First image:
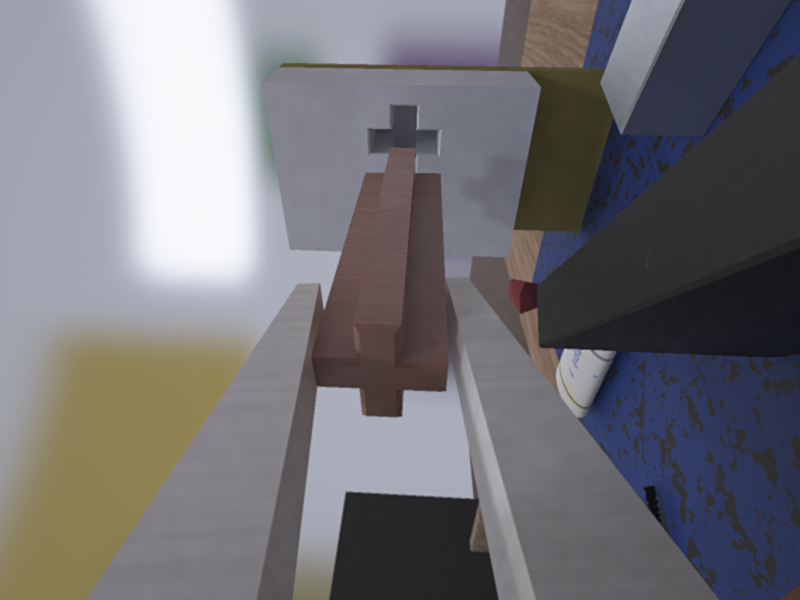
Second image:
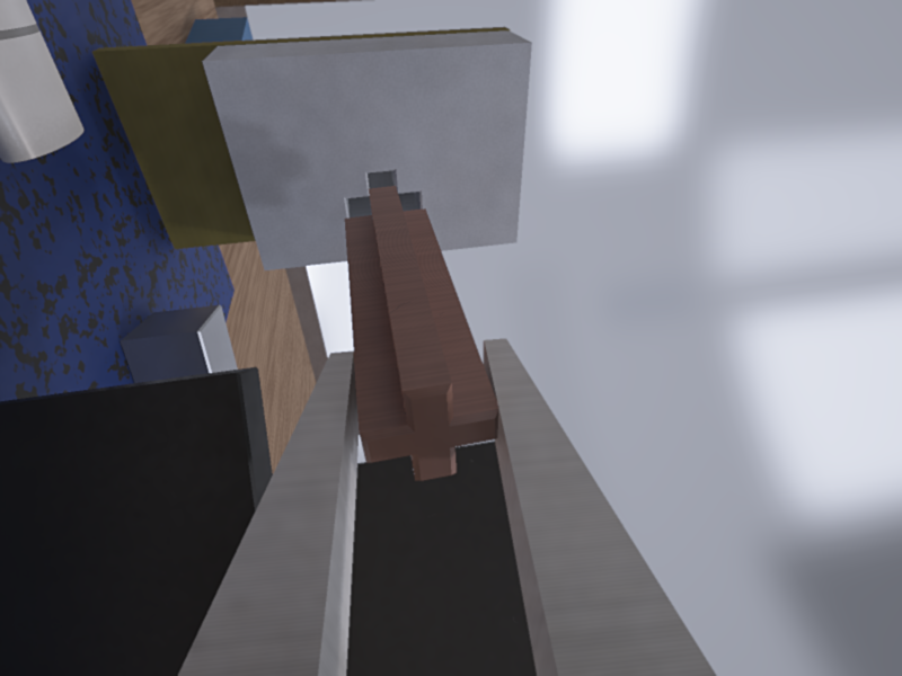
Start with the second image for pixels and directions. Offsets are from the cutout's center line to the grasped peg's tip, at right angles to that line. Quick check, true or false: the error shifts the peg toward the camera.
True

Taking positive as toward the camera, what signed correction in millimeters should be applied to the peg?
-6.0 mm

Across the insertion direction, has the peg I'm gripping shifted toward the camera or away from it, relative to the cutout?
It has shifted toward the camera.
